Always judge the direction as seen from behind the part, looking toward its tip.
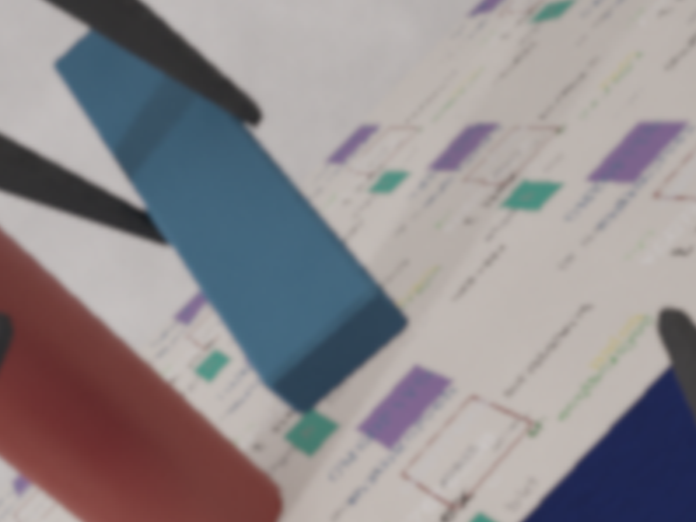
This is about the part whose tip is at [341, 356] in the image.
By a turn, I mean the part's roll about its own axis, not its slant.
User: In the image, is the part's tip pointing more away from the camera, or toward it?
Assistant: Toward
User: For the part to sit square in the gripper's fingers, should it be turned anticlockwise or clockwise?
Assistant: Clockwise
